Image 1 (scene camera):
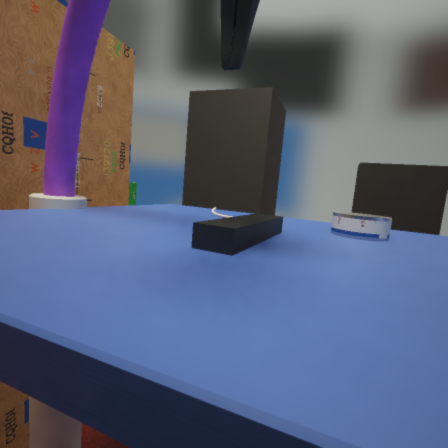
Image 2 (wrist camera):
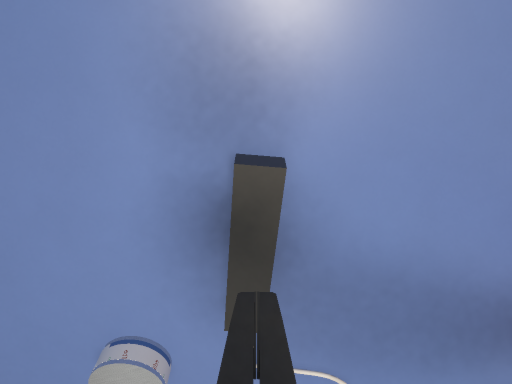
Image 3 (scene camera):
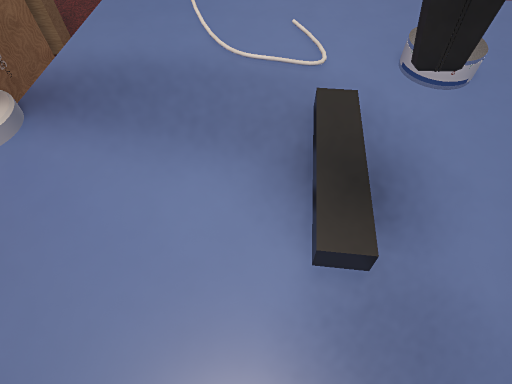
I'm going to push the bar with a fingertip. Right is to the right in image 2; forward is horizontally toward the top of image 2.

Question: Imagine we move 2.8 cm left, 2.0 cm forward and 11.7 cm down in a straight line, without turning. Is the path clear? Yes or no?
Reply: Yes
